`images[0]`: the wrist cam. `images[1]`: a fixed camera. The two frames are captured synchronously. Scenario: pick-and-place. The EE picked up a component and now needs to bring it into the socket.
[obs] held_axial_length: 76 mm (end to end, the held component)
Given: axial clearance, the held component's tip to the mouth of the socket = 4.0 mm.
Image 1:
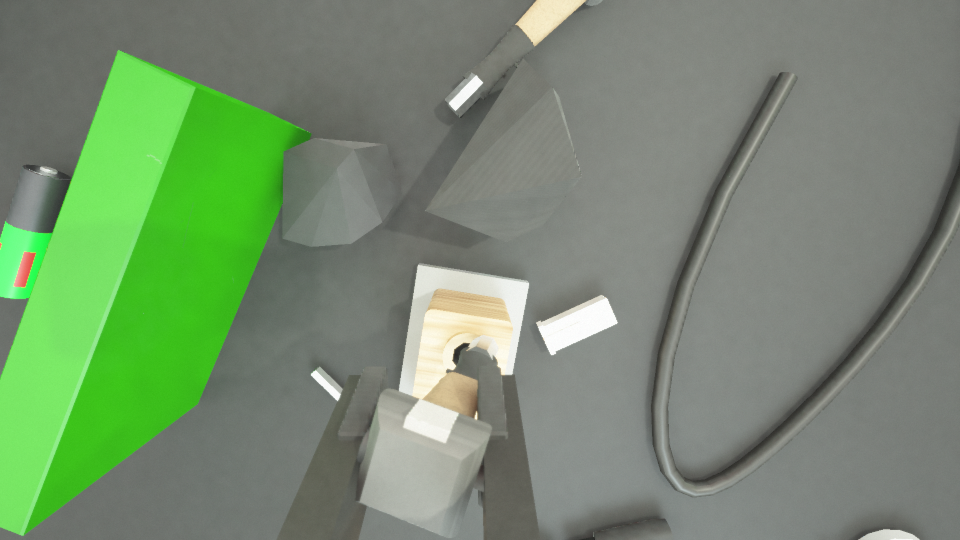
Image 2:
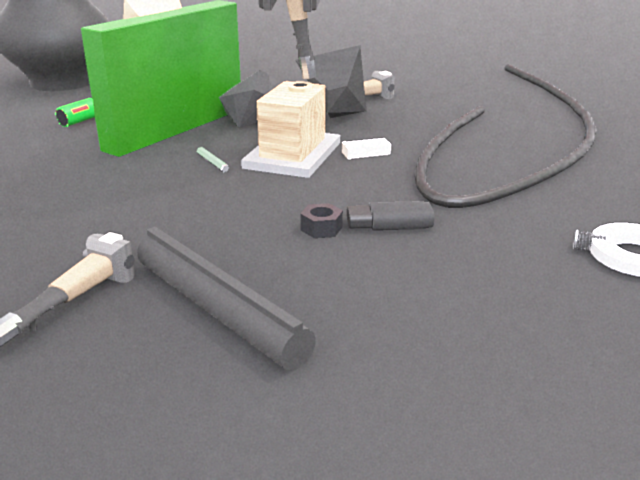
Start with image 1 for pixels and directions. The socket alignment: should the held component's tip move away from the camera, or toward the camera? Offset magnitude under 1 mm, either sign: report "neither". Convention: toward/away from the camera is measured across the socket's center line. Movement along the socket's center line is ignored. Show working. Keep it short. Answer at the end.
Image 1: leading end at (484, 348), socket at (467, 357)
Image 2: leading end at (309, 77), socket at (300, 84)
Let g be the gap along the axis, d the offset away from image 1's camera, and s the offset to the right in image 1
s ≈ 5.6 mm
In image 1 it looks -2.8 mm out along the axis: 0.33 g + 0.94 d - 0.05 s = -2.8
In image 2 it looks 4.7 mm out along the axis: 0.96 g - 0.27 d - 0.04 s = 4.7
Solving: g = 4.0 mm, d = -4.1 mm
=> away

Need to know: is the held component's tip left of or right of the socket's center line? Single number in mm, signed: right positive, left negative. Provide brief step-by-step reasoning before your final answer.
Leading end at (484, 348), socket at (467, 357)
Gap along the axis ≈ 4.0 mm
Pushed straight in, it lands at (484, 344)
Its miss has a component of 17.3 px right
Scale that way ≈ 3.09 px/mm
Offset = 17.3 / 3.09 = 5.6 mm
=> +5.6

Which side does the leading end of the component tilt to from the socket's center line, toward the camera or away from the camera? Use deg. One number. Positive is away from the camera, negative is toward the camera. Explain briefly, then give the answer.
Leading end at (484, 348)
50 mm back along its center line: (447, 413)
If it were straight, that would be at (491, 422)
The difference has a component of 8.7 px toward the camera
At about 4.47 px/mm, that's 8.7 / 4.47 = 1.9 mm
Its rear end leans asin(1.9 / 50) = 2° that way, so its leading end points away from the camera
=> +2

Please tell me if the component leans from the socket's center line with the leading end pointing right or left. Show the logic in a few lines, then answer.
Leading end at (484, 348)
50 mm back along its center line: (447, 413)
If it were straight, that would be at (491, 422)
The difference has a component of 43.2 px left
At about 4.74 px/mm, that's 43.2 / 4.74 = 9.1 mm
Its rear end leans asin(9.1 / 50) = 10° that way, so its leading end points right
=> right
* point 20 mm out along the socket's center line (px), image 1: (466, 380)
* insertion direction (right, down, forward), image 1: [-0.01, -0.14, 0.99]
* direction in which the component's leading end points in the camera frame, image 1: [0.17, -0.11, 0.98]
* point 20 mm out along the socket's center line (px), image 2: (299, 53)
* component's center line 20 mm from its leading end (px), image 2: (304, 45)
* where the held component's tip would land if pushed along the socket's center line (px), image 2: (309, 83)
